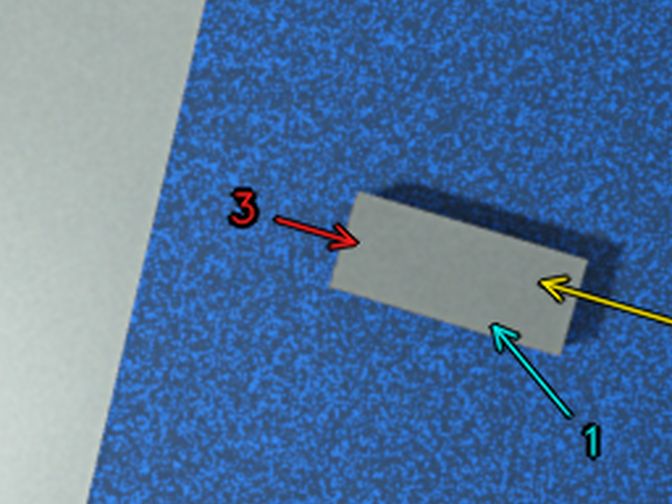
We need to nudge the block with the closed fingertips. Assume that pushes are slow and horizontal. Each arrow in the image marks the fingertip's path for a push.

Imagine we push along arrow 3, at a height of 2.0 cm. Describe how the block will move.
It slides along with almost no turn.
